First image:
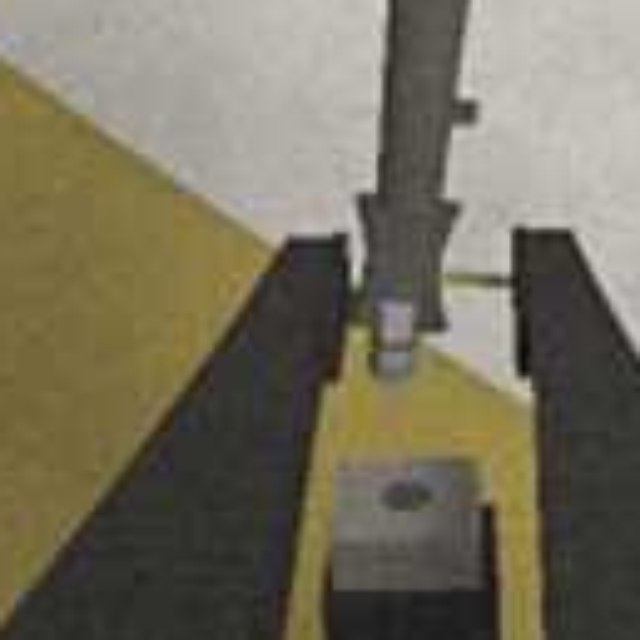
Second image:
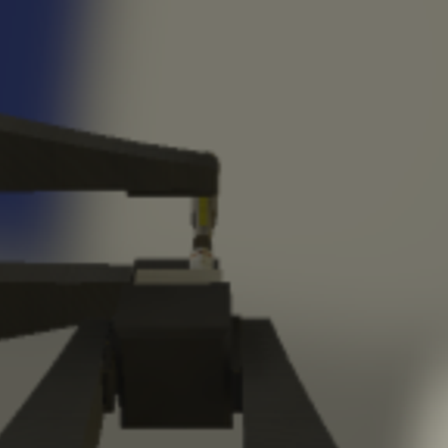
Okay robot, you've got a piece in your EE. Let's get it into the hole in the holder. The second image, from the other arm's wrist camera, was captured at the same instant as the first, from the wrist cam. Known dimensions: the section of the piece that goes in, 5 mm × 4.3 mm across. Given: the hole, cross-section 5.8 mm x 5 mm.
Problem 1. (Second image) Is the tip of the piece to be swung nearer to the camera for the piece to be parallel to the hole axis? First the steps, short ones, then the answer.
Tip at [201, 276]
20 mm back along its center line: [203, 219]
If it were straight, that would be at [203, 232]
The difference has a component of 13.7 px nearer to the camera
At about 4.62 px/mm, that's 13.7 / 4.62 = 3.0 mm
Its tail end leans asin(3.0 / 20) = 9° that way, so its tip points further from the camera
Answer: Yes

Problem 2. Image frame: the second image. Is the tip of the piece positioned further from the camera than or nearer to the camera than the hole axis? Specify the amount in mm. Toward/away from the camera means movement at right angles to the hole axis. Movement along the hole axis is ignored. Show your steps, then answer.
The second image: tip at [201, 276], hole at [180, 308]
The first image: tip at [391, 372], hole at [405, 495]
Let g be the gap along the axis, d the offset away from the second image's camera, and s the offset to the right in the second image
s ≈ 3.1 mm
In the second image it looks 6.1 mm out along the axis: 0.47 g - 0.88 d + 0.02 s = 6.1
In the first image it looks 12.5 mm out along the axis: 0.79 g + 0.62 s = 12.5
Solving: g = 13.4 mm, d = 0.3 mm
Answer: 0.3 mm further

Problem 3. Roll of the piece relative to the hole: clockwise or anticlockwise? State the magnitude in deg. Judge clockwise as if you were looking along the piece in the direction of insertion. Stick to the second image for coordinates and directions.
1° anticlockwise
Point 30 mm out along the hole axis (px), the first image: [383, 245]
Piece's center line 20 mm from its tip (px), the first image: [408, 199]
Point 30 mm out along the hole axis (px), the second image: [187, 236]
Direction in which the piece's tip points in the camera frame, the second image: [0.00, 0.38, -0.92]
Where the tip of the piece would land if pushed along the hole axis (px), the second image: [199, 311]
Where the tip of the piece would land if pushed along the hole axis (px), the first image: [401, 477]
